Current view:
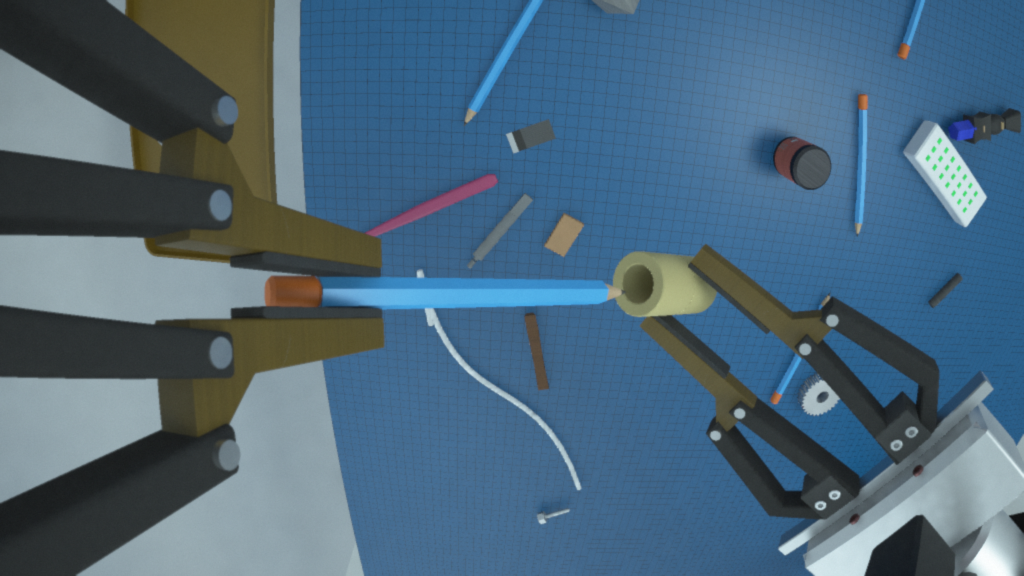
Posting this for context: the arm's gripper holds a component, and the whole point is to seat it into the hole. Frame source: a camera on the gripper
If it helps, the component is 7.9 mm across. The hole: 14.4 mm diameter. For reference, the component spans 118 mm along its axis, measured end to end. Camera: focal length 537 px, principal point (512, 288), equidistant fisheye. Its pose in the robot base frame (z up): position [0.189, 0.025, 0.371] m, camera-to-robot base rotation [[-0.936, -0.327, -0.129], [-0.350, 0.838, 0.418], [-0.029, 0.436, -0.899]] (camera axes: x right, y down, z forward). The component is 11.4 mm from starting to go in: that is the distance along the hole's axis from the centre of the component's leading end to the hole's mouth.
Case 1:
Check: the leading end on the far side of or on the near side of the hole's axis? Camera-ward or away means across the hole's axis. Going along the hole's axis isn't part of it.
Near side

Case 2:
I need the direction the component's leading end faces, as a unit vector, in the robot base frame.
[-0.81, 0.00, -0.59]

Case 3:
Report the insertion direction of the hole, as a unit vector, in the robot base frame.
[-0.81, 0.00, -0.59]

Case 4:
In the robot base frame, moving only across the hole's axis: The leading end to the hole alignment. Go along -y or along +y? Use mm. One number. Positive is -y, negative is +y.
0.7

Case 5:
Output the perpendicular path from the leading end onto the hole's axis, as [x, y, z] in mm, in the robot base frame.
[2.6, -0.7, -3.5]

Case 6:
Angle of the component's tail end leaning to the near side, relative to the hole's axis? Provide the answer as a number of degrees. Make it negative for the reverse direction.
-0.1

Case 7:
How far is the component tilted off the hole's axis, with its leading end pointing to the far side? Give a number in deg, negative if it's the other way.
-0.1

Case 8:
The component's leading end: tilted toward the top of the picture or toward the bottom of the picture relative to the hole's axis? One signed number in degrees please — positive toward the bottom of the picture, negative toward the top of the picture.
-0.2
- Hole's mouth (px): (637, 284)
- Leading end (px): (624, 292)
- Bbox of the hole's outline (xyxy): [621, 264, 653, 303]
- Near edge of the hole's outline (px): (653, 284)
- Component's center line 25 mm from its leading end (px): (574, 292)
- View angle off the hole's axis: 37.1°
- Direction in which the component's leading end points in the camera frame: [0.77, 0.00, 0.63]
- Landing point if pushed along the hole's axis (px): (644, 292)
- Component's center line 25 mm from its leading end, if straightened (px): (574, 292)
